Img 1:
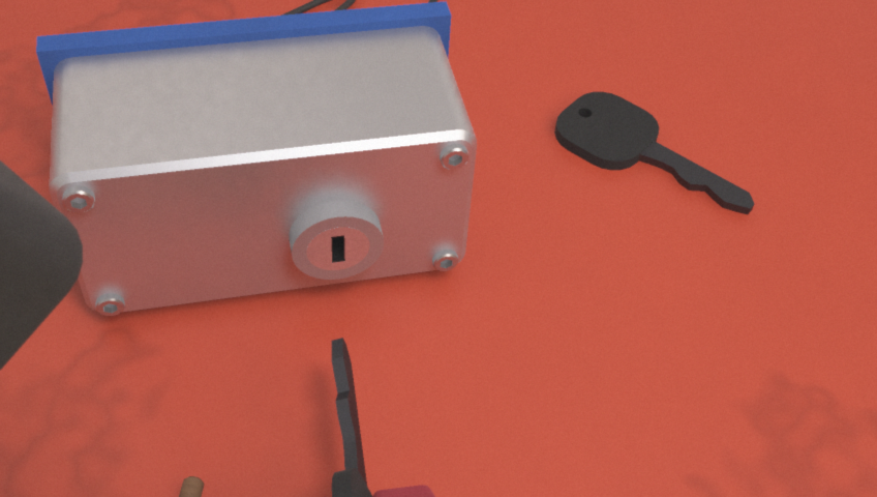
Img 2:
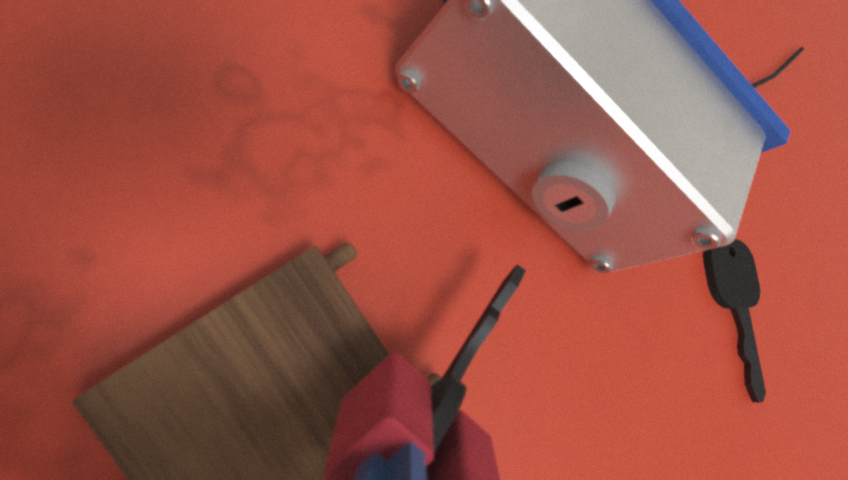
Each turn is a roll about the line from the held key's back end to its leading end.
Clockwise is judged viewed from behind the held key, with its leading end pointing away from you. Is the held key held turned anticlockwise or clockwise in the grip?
anticlockwise
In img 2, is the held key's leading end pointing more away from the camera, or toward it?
away
